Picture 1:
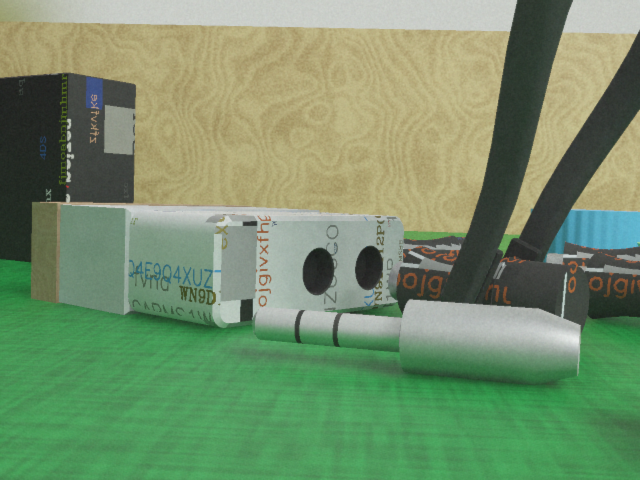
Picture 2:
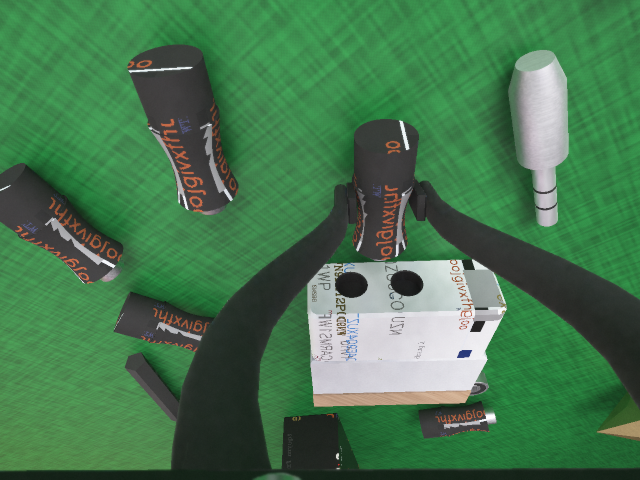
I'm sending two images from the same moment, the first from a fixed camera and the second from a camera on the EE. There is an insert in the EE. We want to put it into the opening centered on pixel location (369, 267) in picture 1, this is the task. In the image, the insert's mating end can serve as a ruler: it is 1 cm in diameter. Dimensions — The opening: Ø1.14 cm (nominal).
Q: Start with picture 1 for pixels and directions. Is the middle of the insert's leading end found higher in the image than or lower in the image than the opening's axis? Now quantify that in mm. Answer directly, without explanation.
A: lower, 2.5 mm
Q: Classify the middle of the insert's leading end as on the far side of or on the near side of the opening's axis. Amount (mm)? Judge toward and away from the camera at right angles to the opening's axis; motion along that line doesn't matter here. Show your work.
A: Picture 1: leading end at (399, 280), opening at (369, 267)
Picture 2: leading end at (379, 250), opening at (351, 284)
Let g be the gap along the axis, d the offset away from picture 1's camera, and s the offset downward in picture 1
s ≈ 2.5 mm
In picture 1 it looks 7.7 mm out along the axis: 0.79 g + 0.62 d = 7.7
In picture 2 it looks 9.1 mm across the axis (right is positive): -1.0 d + 0.02 s = 9.1
Solving: g = 16.8 mm, d = -9.0 mm
Answer: near side, 9.0 mm
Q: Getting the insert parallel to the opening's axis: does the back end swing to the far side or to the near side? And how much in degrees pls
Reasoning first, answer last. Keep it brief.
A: Leading end at (399, 280)
30 mm back along its center line: (507, 296)
If it were straight, that would be at (506, 292)
The difference has a component of 1.8 px to the far side
At about 2.18 px/mm, that's 1.8 / 2.18 = 0.8 mm
Its back end leans asin(0.8 / 30) = 2° that way, so its leading end points to the near side
Answer: near side, 2°
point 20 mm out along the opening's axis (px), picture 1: (430, 274)
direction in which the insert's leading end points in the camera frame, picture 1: [-0.76, -0.09, 0.64]
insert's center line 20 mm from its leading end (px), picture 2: (381, 207)
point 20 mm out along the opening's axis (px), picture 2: (352, 248)
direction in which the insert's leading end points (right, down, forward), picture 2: [0.06, 0.70, 0.71]
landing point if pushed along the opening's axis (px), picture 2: (375, 280)
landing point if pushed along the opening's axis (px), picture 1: (347, 274)
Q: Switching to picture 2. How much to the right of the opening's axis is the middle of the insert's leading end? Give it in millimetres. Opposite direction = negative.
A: +9.0
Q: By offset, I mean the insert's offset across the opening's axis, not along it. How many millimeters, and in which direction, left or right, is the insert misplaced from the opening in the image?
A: 9.0 mm, right
